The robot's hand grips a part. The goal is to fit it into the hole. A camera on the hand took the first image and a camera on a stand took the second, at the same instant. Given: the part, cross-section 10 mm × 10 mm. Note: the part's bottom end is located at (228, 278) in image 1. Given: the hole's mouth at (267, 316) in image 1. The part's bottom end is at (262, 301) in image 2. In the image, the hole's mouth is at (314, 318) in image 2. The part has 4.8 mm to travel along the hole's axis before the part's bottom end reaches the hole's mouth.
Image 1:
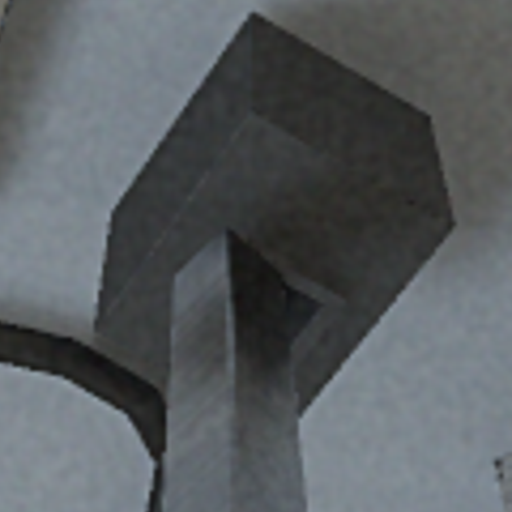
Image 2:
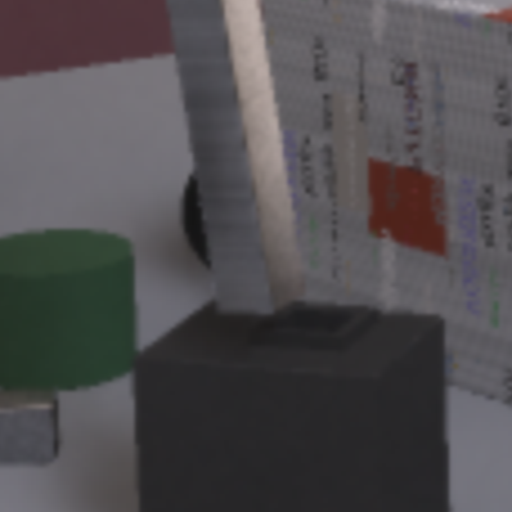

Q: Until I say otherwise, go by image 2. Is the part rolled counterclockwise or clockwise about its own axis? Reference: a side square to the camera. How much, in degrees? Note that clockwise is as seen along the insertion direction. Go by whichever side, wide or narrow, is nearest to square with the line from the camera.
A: Unclear from this view: somewhere between 55° clockwise and 23° clockwise. I'd look again from closer, or from another side.
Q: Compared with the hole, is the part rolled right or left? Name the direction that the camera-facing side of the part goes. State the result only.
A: Left
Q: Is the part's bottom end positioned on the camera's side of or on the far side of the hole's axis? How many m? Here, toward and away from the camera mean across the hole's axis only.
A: Camera's side, 0.0064 m
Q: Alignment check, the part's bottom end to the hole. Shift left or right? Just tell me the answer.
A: Right
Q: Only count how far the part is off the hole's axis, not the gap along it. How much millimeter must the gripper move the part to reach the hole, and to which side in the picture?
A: 7.6 mm to the right
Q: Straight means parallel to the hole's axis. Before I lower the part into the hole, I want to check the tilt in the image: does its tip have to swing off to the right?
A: No
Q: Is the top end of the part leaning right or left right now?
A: Left
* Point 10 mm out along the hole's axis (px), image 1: (268, 361)
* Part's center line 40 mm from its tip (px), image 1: (233, 451)
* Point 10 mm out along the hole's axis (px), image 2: (311, 253)
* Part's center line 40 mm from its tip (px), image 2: (219, 40)
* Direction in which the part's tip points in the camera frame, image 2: [0.16, 0.98, 0.10]
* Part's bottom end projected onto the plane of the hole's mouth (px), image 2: (264, 333)
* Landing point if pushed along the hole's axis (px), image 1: (228, 257)
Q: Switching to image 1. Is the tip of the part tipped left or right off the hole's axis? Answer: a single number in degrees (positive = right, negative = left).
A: -1
